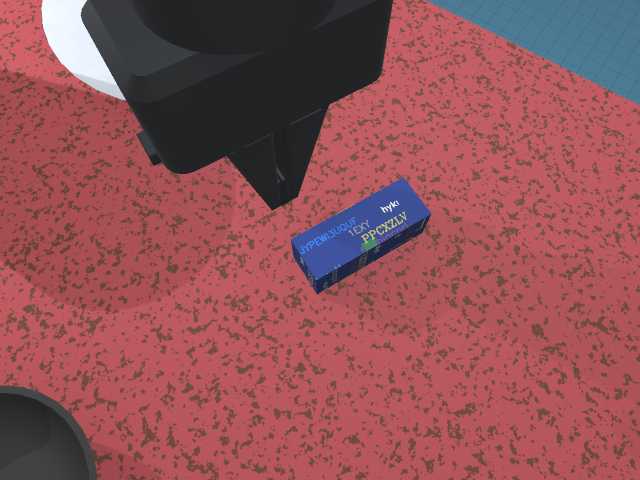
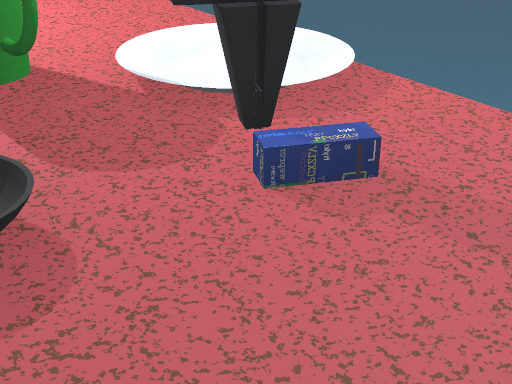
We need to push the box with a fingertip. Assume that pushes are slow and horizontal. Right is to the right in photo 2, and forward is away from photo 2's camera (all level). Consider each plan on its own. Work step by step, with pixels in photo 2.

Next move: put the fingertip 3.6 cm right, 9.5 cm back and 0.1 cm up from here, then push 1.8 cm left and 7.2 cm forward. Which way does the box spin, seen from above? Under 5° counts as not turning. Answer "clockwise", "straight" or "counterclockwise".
Center of mass: (315, 154)
Path: (332, 198) to (286, 138)
Looking along the push, its line passes 1.3 cm left of the center of mass.
Pushing on the left turns it clockwise.
Answer: clockwise

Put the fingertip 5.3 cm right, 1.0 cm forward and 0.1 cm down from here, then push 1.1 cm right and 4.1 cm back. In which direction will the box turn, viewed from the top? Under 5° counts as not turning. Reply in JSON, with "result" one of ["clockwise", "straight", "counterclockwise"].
Center of mass: (315, 154)
Path: (343, 119) to (371, 147)
Looking along the push, its line passes 3.0 cm left of the center of mass.
Pushing on the left turns it clockwise.
Answer: {"result": "clockwise"}

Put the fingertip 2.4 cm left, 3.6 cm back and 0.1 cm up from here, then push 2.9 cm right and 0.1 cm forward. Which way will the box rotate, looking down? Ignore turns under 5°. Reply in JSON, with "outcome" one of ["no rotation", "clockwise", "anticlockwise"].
Center of mass: (315, 154)
Path: (208, 147) to (264, 146)
The line of the push goes through the center of mass.
That leaves almost no lever to turn it.
Answer: {"outcome": "no rotation"}

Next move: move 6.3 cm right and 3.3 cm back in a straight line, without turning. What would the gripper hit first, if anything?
Path of the gripper's tip: (254, 124) to (371, 146)
Height above the table: 1.6 cm to 1.6 cm
After 3.1 cm, a finger hits the box at (306, 126).
Answer: The box

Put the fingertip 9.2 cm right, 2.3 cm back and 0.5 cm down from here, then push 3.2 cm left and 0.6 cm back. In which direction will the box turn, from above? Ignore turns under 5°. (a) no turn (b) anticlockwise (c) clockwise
Center of mass: (315, 154)
Path: (420, 149) to (364, 153)
The line of the push goes through the center of mass.
That leaves almost no lever to turn it.
Answer: a

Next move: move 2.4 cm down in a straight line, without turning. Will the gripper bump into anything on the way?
Path of the gripper's tip: (254, 124) to (254, 162)
Height above the table: 1.6 cm to -0.8 cm
After 1.7 cm, a finger hits the table at (252, 145).
Answer: Yes.
